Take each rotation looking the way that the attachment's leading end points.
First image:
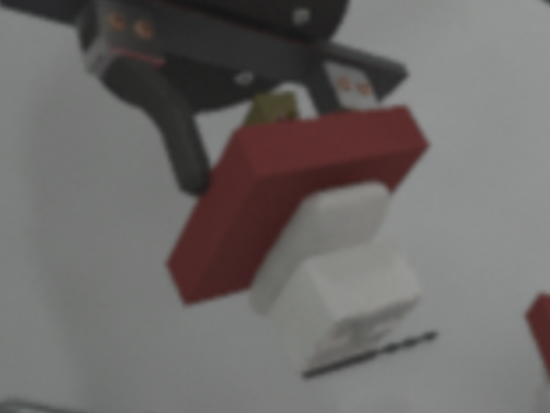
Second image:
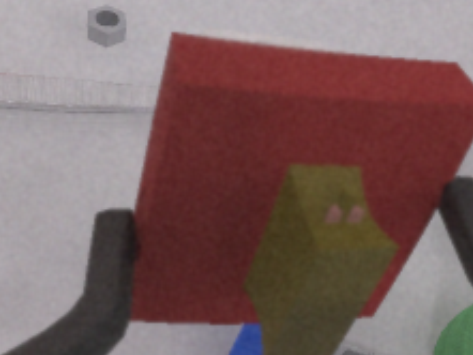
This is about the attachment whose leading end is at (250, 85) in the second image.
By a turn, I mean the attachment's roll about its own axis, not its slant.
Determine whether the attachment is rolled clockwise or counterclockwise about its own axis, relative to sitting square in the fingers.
Clockwise
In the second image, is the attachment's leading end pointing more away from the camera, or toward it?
Away
